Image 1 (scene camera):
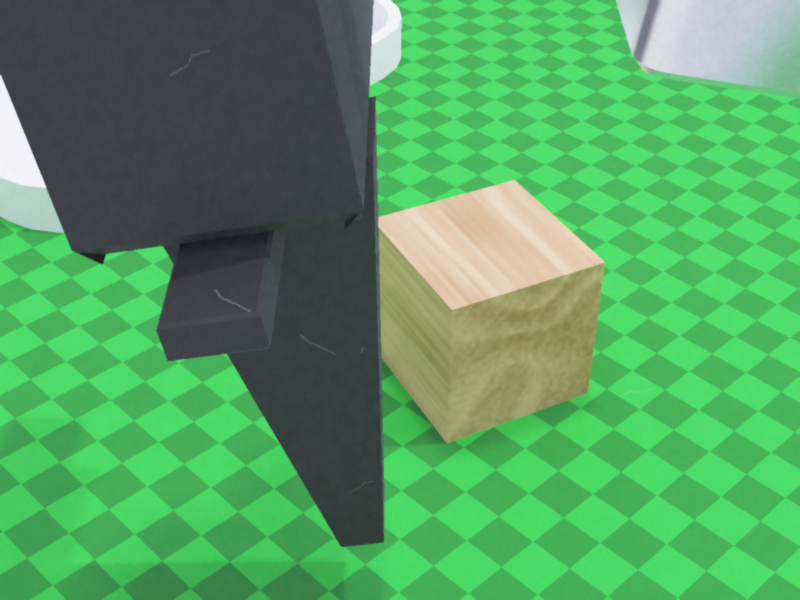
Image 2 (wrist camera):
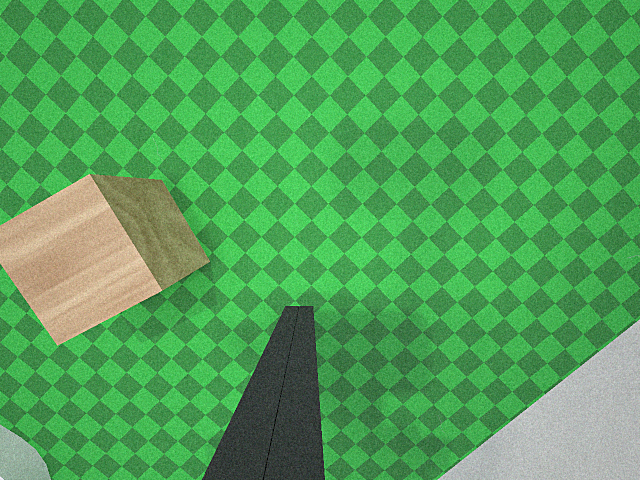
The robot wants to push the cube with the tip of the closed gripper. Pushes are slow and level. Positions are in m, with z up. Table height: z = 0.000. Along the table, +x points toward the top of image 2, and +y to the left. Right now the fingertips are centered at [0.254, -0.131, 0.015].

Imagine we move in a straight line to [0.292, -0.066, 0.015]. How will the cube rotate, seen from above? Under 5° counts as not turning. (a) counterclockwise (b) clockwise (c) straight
a
